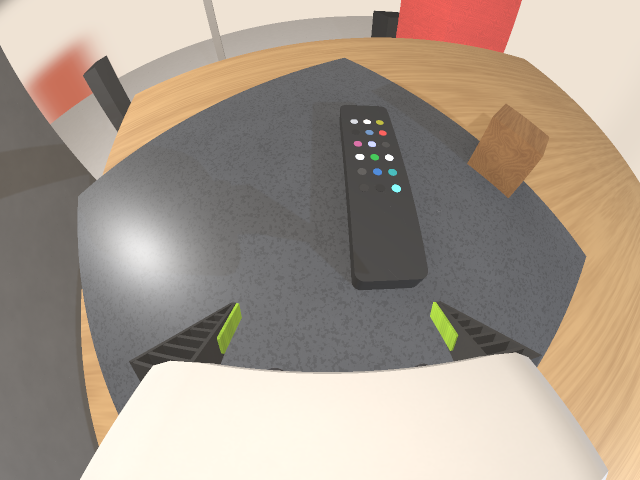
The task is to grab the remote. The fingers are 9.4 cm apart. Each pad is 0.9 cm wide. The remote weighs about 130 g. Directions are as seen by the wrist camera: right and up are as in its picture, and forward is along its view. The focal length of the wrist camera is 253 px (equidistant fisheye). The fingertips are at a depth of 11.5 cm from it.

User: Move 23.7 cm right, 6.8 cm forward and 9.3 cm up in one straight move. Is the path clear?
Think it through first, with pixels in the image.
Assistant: Path of the gripper's tip: (337, 313) to (551, 184)
Height above the table: 4.2 cm to 1.8 cm
After 24.3 cm, a finger hits the stepped block at (516, 179).
Answer: No
